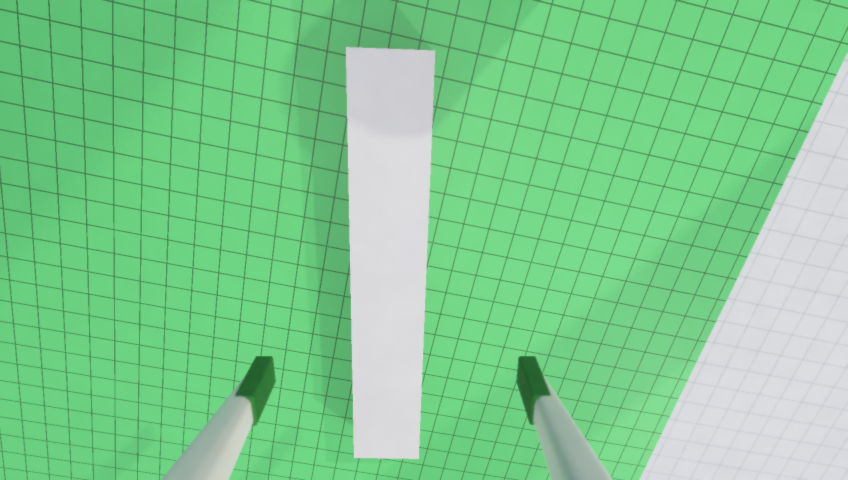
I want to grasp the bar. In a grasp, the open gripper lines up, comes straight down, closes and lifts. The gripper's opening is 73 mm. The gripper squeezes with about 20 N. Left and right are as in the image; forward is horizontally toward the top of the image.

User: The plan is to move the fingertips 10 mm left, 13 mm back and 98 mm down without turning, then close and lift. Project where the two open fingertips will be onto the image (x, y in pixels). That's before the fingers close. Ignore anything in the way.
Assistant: [311, 273] and [457, 273]

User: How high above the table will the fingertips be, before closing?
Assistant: 9 mm

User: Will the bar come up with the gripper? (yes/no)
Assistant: yes

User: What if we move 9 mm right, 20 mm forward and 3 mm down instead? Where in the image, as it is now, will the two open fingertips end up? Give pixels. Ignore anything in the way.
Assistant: [301, 304] and [549, 304]

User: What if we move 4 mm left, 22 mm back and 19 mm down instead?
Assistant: [283, 388] and [489, 388]
